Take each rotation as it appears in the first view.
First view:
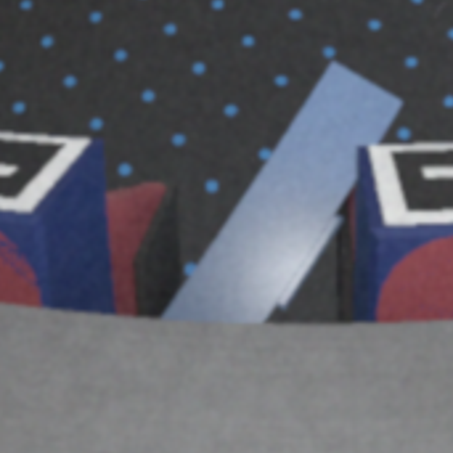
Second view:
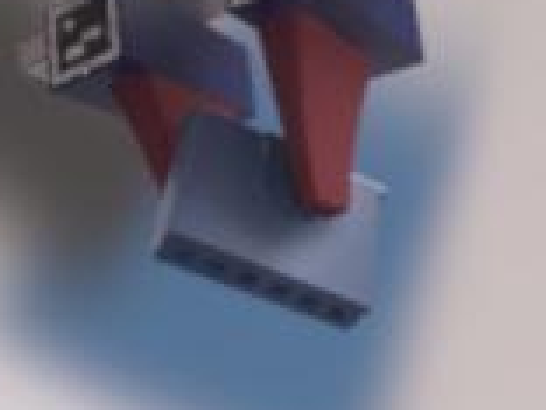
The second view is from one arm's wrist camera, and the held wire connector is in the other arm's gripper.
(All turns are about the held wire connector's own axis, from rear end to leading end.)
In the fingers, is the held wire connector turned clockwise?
Yes
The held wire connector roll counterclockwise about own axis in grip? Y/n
No
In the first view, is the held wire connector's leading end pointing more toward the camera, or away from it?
Away
